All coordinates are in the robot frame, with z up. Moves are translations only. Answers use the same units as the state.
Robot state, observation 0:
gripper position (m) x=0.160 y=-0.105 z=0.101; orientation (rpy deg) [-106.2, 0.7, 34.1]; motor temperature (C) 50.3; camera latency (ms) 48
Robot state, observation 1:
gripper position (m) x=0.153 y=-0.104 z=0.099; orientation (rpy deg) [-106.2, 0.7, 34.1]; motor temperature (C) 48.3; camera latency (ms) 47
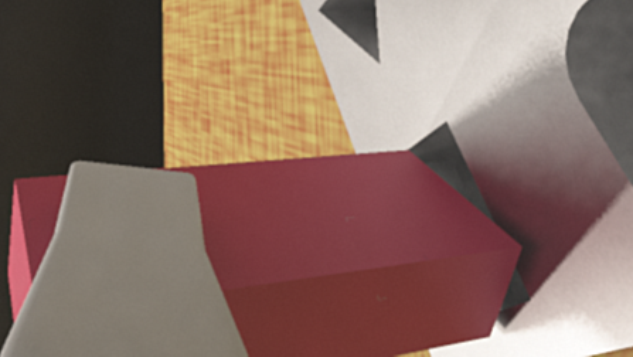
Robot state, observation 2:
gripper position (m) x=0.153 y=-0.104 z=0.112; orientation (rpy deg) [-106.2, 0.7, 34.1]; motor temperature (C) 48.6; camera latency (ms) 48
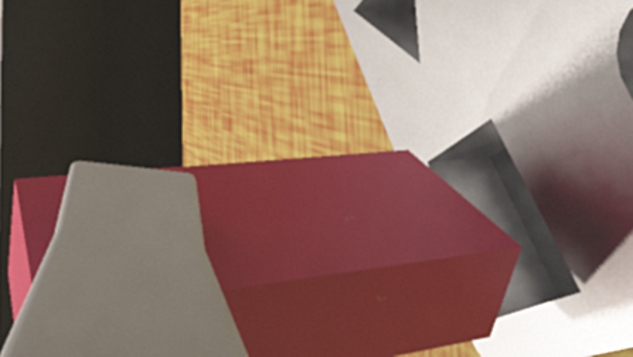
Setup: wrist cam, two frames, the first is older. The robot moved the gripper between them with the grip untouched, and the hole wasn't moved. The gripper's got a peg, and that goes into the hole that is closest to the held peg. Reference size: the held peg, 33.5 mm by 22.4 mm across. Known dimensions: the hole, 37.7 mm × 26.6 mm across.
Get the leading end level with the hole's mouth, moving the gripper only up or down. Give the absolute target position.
x=0.153 y=-0.104 z=0.096
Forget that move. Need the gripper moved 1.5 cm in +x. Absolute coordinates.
x=0.168 y=-0.104 z=0.112
